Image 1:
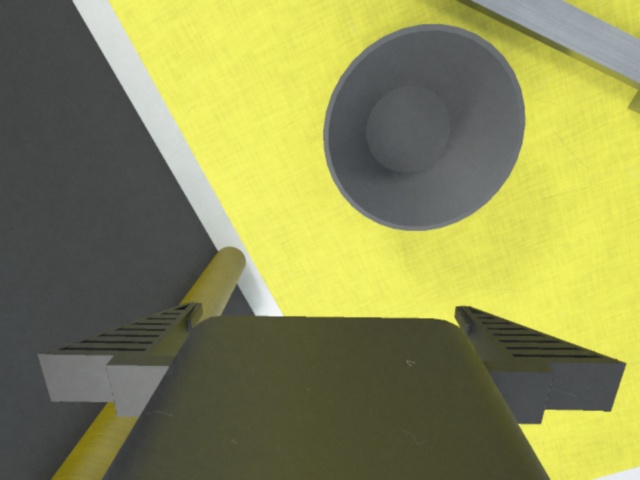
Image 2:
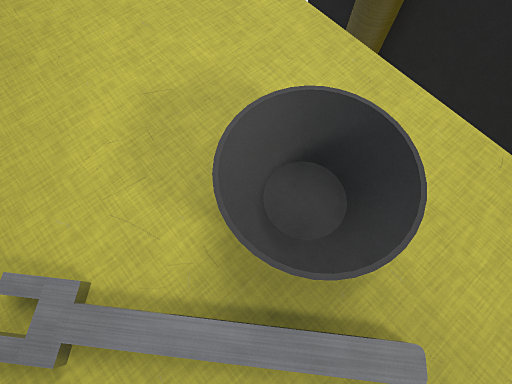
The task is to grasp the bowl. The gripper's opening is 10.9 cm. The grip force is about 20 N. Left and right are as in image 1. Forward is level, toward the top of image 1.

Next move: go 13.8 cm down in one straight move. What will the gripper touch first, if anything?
The bowl
